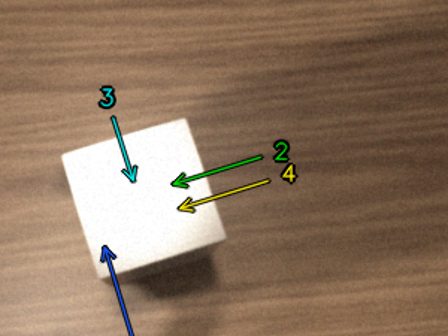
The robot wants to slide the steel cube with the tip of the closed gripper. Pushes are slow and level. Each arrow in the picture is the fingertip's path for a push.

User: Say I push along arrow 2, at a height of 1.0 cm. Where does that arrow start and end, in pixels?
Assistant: From (261, 157) to (173, 184)

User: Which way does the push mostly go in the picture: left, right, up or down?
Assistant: left

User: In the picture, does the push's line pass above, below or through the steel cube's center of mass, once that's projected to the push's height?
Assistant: Above it

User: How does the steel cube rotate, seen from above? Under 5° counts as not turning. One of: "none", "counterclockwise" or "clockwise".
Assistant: counterclockwise
